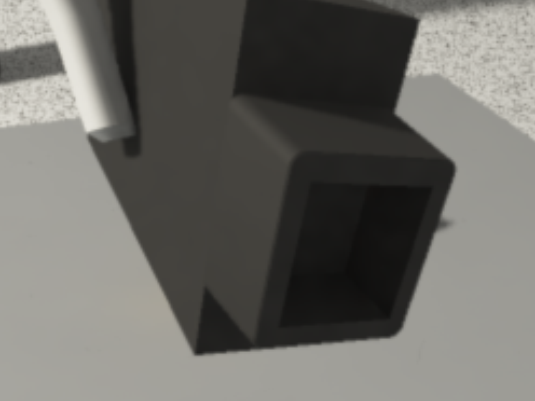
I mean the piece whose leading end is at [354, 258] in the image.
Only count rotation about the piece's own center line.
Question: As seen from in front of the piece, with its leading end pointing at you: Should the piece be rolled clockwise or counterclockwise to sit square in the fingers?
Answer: Counterclockwise

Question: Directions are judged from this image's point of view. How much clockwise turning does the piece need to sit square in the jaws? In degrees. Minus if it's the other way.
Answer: -14

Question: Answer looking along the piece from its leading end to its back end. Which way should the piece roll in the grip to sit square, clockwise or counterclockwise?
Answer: Counterclockwise
